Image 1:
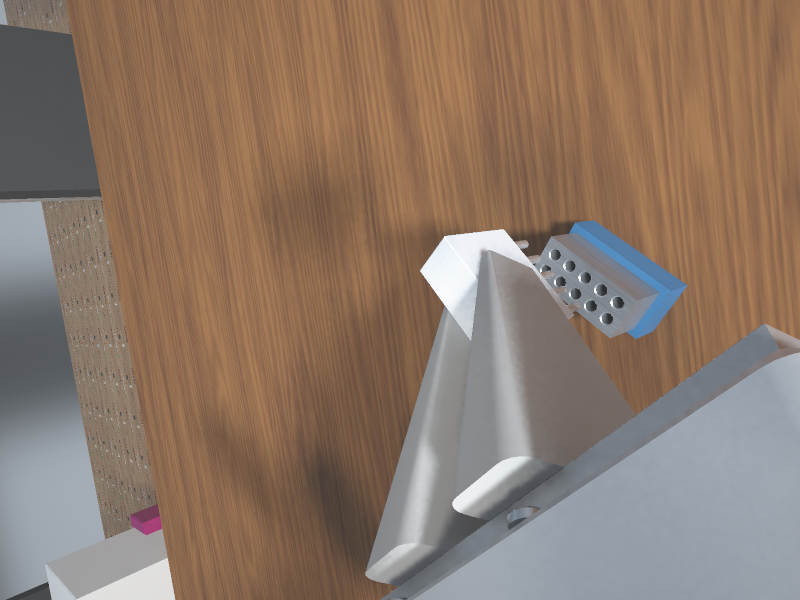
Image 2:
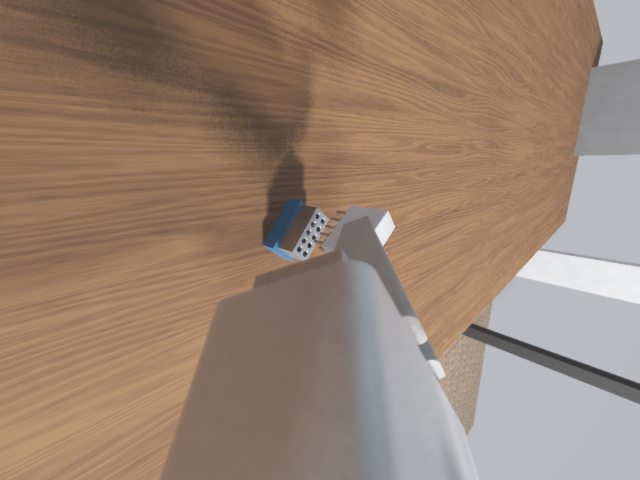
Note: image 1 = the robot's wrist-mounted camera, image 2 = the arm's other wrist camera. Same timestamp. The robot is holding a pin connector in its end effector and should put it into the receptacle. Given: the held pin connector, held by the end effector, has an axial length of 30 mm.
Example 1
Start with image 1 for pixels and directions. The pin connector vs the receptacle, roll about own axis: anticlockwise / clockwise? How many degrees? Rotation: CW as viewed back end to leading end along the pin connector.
Clockwise, 12.1°

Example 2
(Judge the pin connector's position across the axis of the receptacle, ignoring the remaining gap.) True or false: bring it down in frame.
True

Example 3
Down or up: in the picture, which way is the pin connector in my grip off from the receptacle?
up

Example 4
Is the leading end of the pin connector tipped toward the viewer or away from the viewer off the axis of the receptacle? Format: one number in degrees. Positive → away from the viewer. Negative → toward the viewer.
-0.2

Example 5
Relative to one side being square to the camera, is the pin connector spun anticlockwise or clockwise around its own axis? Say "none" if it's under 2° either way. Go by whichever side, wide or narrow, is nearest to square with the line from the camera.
Anticlockwise

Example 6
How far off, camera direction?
3 mm too far from the camera.
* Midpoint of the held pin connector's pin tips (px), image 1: [543, 281]
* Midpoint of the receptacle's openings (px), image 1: [580, 286]
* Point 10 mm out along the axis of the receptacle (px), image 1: [558, 291]
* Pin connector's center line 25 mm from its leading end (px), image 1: [479, 296]
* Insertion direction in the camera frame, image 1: [0.72, -0.15, 0.68]
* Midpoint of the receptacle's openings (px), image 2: [311, 234]
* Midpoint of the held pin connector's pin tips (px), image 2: [328, 230]
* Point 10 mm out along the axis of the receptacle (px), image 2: [324, 238]
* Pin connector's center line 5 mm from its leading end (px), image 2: [335, 231]
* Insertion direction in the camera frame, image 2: [-0.69, -0.18, 0.70]
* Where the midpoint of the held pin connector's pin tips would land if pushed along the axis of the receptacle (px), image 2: [315, 227]
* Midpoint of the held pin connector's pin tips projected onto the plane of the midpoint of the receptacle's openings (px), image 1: [565, 276]

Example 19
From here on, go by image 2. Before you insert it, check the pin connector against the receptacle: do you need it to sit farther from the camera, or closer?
Closer
